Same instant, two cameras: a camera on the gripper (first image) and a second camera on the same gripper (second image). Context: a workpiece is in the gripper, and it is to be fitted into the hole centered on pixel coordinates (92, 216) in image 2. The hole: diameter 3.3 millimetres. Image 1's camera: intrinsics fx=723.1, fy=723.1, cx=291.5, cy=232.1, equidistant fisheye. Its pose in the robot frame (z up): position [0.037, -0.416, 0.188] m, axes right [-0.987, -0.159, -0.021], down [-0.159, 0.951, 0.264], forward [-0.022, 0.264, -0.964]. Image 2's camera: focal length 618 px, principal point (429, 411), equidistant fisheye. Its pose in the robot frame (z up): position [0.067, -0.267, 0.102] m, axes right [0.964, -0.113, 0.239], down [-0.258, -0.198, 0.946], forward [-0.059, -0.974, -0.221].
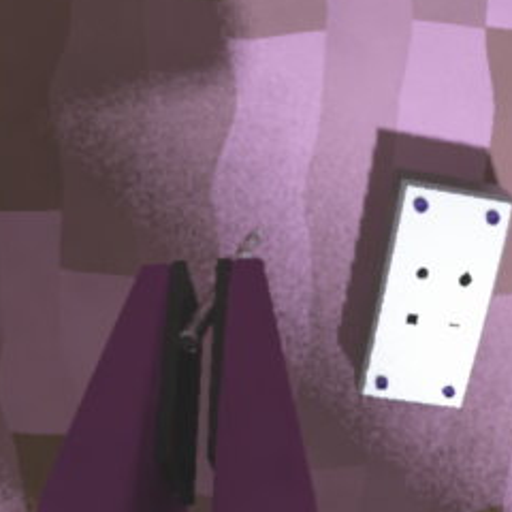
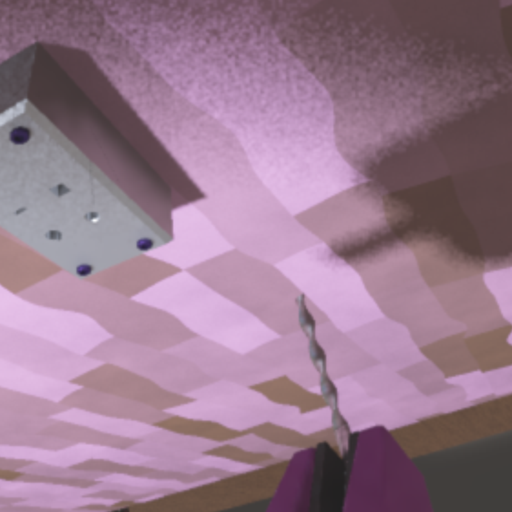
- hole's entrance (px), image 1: (422, 273)
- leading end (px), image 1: (258, 231)
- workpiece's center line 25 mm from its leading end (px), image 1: (230, 274)
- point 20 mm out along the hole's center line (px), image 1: (436, 301)
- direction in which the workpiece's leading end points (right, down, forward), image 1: [0.14, -0.29, 0.95]
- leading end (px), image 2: (299, 297)
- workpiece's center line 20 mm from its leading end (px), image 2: (327, 386)
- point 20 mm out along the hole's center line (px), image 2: (92, 295)
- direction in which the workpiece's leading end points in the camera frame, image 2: [-0.34, -0.90, 0.27]
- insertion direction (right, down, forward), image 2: [-0.24, -0.95, 0.22]
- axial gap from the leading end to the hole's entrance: 29.9 mm
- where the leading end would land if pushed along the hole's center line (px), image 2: (279, 179)
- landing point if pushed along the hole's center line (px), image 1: (266, 199)

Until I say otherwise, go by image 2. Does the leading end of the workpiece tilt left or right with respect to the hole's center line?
left

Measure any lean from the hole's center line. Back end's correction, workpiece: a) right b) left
b

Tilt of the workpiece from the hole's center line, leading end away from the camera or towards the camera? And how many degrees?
5 degrees away

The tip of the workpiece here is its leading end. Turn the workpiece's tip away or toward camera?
toward

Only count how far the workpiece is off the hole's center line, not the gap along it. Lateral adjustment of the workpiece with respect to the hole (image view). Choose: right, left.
Left

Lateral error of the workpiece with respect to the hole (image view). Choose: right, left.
Right
